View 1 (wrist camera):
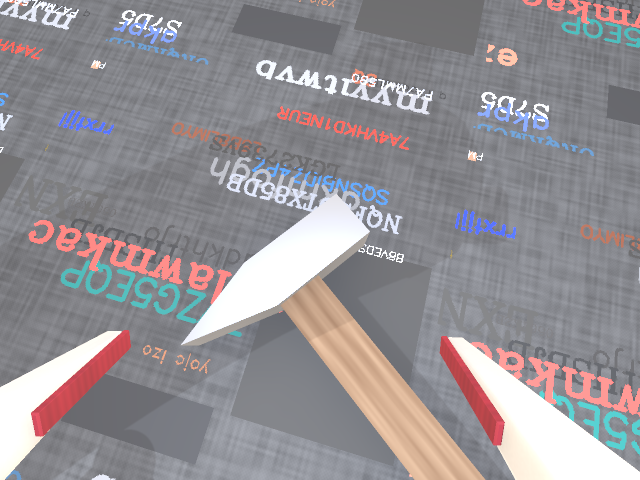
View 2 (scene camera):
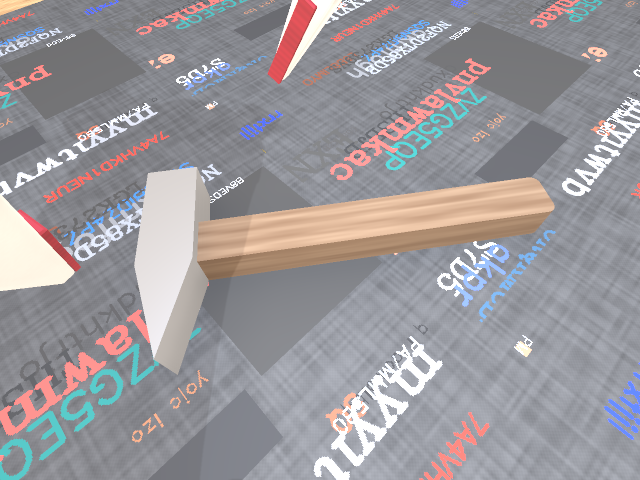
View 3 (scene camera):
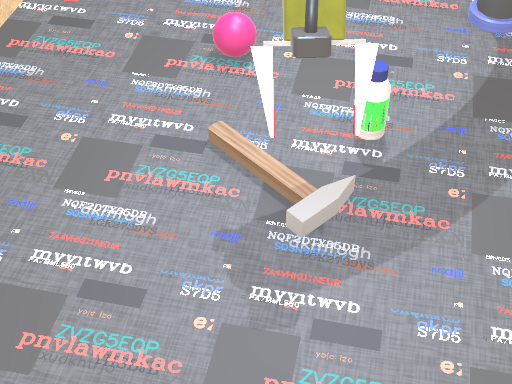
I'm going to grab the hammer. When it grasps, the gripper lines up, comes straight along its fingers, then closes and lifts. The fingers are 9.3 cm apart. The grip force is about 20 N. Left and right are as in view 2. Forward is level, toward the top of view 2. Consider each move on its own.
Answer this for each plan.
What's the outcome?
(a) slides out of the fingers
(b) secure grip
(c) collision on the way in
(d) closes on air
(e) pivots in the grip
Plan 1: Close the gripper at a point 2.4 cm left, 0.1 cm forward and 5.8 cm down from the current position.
d
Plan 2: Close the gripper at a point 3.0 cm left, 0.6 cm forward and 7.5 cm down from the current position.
a
